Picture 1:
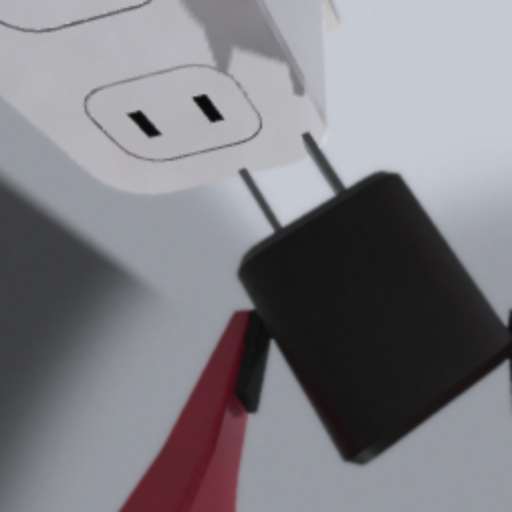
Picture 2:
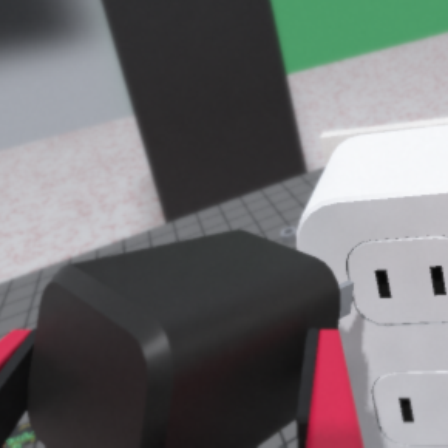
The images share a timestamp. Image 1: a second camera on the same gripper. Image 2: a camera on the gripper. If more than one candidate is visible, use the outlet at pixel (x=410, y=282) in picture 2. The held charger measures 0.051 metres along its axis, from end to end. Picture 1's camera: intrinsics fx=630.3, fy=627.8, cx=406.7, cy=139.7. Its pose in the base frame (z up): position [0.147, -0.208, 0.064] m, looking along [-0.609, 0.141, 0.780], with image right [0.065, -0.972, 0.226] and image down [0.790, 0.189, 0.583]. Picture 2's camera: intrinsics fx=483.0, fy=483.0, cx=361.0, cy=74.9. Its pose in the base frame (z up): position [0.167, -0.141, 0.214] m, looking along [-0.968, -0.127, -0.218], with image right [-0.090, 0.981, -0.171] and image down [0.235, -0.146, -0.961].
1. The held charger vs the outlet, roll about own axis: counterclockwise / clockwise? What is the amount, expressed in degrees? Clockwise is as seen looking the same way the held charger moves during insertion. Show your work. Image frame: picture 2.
Across its tip, its midline runs from [324, 301] to [328, 271]
Matched to the outlet, that would run from [327, 301] to [326, 271]
So it's rolled about 10° clockwise
Final answer: 10° clockwise
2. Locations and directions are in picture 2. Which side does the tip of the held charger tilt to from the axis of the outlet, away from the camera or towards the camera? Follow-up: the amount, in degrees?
15° away
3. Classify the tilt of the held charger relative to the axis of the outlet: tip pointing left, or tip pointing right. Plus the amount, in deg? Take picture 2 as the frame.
29° right
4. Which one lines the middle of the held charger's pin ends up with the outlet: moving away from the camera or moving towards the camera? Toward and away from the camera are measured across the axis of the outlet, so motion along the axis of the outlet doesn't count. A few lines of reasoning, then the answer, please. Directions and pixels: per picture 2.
Picture 2: tip at [326, 286], outlet at [410, 282]
Picture 1: tip at [275, 155], outlet at [176, 116]
Let g be the gap along the axis, d the offset away from picture 2's camera, and s the offset to the right in picture 2
s ≈ -18.0 mm
In picture 2 it looks 2.7 mm out along the axis: 0.6 g + 0.79 d + 0.1 s = 2.7
In picture 1 it looks 4.5 mm out along the axis: 0.77 g - 0.62 d + 0.17 s = 4.5
Solving: g = 8.9 mm, d = -1.1 mm
Final answer: Away
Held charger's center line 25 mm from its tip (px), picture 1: [348, 270]
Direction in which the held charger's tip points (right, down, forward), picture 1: [-0.56, -0.79, 0.27]
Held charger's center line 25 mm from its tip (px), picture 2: [236, 323]
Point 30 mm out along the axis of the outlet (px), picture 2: [403, 397]
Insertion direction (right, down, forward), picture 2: [0.14, -0.24, 0.96]
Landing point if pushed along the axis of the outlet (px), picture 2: [334, 261]
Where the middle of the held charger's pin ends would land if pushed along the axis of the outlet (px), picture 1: [276, 118]
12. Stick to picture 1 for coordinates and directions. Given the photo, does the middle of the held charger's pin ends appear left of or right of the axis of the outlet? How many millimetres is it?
17.9 mm right
